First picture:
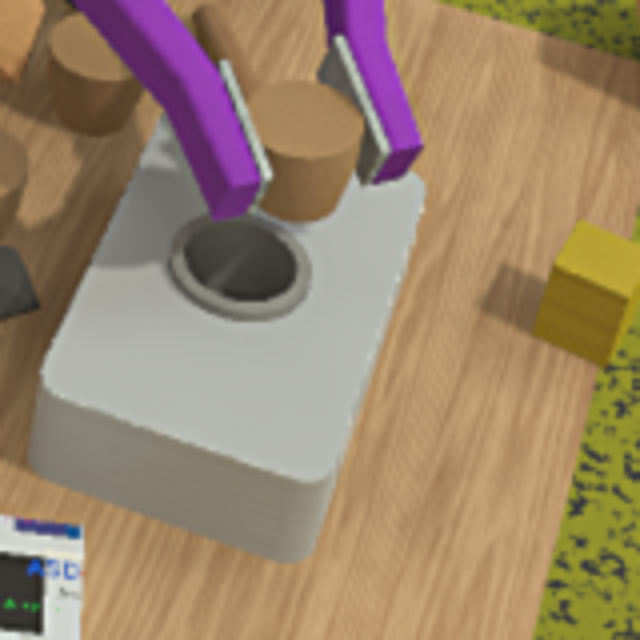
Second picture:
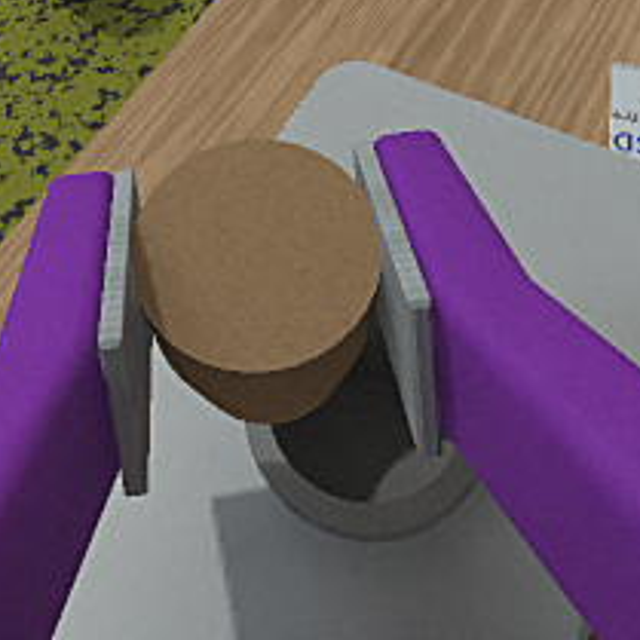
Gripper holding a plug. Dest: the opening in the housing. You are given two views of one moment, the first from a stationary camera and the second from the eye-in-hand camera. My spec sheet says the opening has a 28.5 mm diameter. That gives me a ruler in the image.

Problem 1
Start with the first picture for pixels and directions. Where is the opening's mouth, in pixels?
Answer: (241, 261)

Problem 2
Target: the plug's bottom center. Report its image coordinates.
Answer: (296, 194)

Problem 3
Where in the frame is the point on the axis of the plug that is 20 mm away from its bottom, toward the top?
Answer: (302, 131)

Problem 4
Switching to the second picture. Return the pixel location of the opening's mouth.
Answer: (364, 394)

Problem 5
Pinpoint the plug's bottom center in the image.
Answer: (266, 340)

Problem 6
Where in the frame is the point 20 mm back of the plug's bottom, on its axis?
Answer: (256, 262)

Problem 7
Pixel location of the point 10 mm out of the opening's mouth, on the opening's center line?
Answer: (359, 360)

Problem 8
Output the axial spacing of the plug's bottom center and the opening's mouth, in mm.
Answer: 19.8 mm

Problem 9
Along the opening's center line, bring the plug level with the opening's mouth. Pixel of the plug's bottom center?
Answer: (284, 409)

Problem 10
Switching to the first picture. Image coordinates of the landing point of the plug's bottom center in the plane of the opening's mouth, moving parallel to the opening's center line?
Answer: (283, 253)

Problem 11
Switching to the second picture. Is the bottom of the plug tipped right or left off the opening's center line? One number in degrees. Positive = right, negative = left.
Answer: -4.0

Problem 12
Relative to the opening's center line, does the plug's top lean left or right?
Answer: Right

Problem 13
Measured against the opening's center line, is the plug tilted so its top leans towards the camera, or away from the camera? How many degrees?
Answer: Towards, 3.4 degrees

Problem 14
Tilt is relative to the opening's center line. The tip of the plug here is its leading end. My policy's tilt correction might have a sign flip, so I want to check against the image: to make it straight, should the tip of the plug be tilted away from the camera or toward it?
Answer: The tip should be tilted toward the camera.

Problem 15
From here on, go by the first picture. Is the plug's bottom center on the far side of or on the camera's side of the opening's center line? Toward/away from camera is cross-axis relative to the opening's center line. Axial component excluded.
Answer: Far side

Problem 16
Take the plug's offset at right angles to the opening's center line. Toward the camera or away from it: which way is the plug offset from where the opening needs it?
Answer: Away

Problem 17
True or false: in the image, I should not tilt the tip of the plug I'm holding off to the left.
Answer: False

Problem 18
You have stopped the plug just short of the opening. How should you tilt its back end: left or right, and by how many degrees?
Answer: Right, 5.2°
